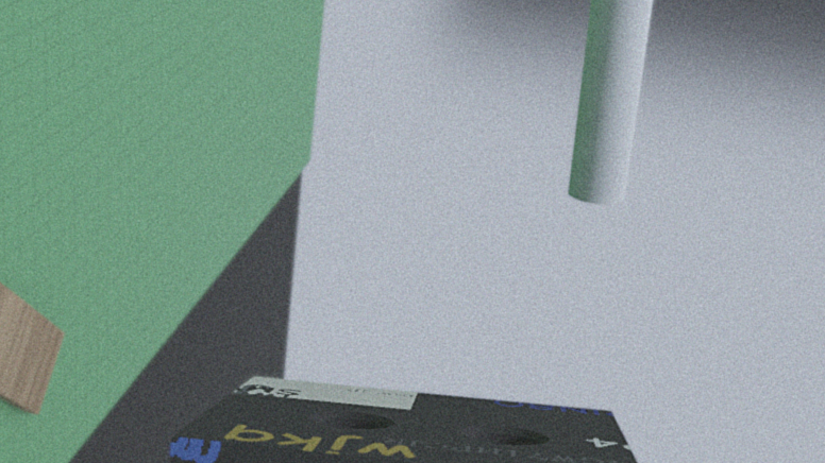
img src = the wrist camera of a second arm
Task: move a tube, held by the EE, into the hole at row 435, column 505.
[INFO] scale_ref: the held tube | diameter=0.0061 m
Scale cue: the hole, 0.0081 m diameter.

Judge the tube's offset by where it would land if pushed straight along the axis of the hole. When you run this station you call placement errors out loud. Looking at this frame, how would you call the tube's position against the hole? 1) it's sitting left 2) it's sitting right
2
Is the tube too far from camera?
Yes
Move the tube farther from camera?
No
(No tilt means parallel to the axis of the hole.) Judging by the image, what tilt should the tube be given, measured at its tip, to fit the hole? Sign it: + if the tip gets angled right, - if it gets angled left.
1.6°
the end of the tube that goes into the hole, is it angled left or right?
left
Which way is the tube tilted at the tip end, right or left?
Left
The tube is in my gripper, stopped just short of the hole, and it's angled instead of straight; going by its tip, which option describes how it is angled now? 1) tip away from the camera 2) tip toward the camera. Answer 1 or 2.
1
